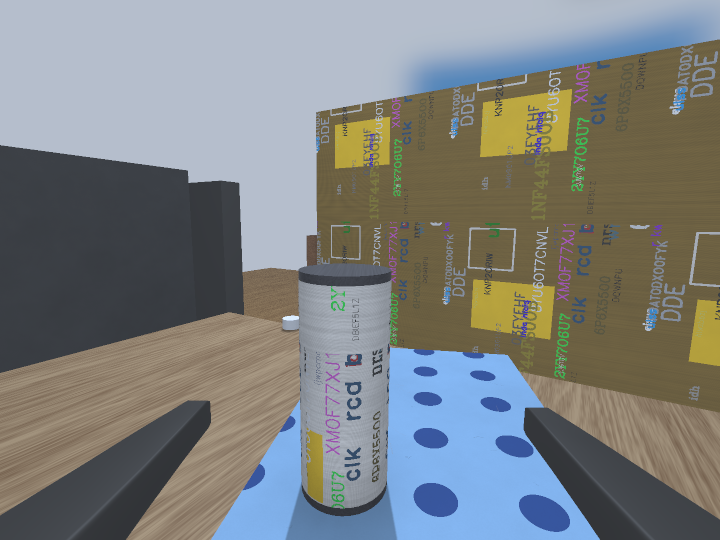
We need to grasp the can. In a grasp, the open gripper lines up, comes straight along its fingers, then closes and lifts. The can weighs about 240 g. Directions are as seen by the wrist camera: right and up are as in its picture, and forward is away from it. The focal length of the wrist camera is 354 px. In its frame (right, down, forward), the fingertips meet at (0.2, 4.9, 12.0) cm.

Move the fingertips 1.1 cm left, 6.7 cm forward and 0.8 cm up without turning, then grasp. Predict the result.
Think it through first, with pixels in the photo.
Open fingertips: (242, 346) and (443, 349)
Their height above the table: 9.5 cm
Way in: clear.
The fingers overlap it by 0.5 cm from their tips.
They meet a corner or a slope.
That's too steep for friction to hold.
Answer: It slips out as the fingers close.
